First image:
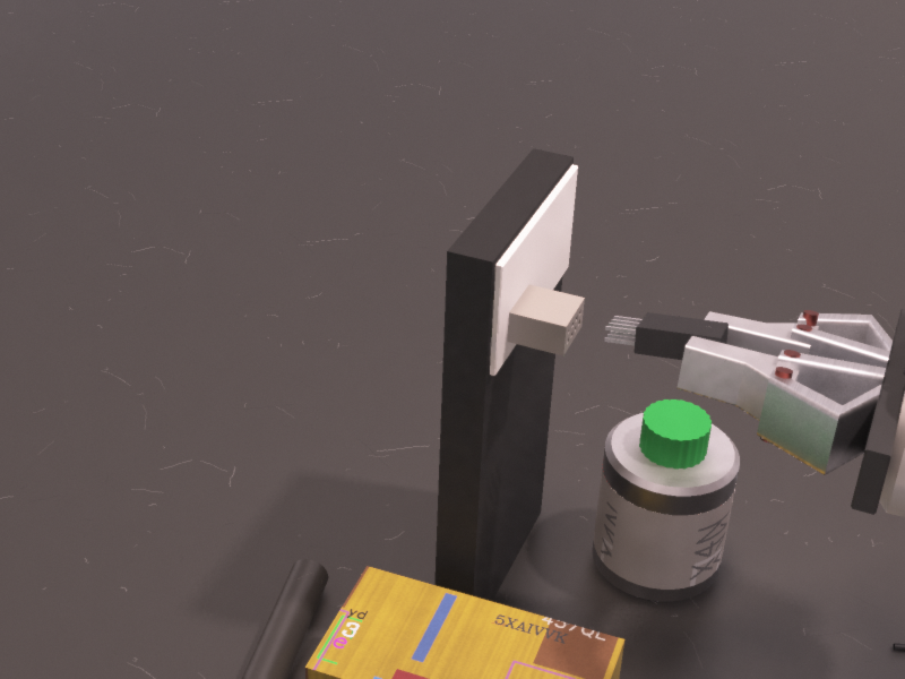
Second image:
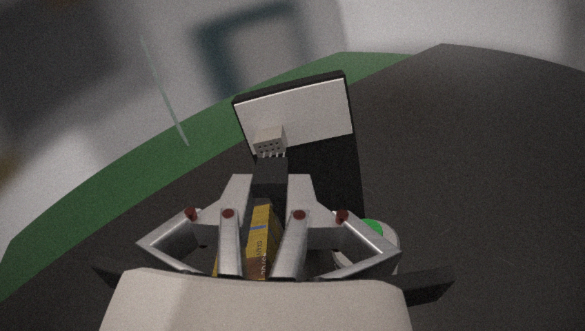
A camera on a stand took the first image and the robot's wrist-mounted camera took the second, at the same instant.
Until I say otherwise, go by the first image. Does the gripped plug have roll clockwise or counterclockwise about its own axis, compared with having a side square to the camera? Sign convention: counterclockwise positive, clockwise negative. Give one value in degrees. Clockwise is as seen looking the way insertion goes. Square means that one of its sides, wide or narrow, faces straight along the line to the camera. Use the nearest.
18

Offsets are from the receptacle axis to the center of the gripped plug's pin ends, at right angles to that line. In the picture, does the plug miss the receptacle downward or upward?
It misses upward in the picture.

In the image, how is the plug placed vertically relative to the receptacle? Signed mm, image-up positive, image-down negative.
+2.0 mm

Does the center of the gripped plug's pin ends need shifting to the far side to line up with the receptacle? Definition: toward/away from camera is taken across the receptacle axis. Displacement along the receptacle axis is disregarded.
No

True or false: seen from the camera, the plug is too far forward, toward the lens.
False

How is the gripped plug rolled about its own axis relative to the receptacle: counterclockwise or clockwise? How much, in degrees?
Clockwise, 14°

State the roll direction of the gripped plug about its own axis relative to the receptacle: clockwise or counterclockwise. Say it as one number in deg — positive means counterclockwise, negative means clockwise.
-14

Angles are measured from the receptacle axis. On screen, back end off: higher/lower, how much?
Higher, 6°
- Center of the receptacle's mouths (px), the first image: (574, 326)
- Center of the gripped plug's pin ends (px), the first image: (609, 328)
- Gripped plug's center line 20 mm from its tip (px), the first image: (677, 337)
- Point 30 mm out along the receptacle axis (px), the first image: (674, 351)
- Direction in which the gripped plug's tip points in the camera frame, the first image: [-0.94, -0.14, 0.31]
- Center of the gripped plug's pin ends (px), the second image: (274, 156)
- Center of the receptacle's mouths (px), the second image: (269, 148)
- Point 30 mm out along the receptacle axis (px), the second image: (263, 180)
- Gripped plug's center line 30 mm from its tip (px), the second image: (270, 186)
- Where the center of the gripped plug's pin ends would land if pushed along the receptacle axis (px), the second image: (275, 147)
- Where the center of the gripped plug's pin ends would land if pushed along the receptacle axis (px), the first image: (578, 320)
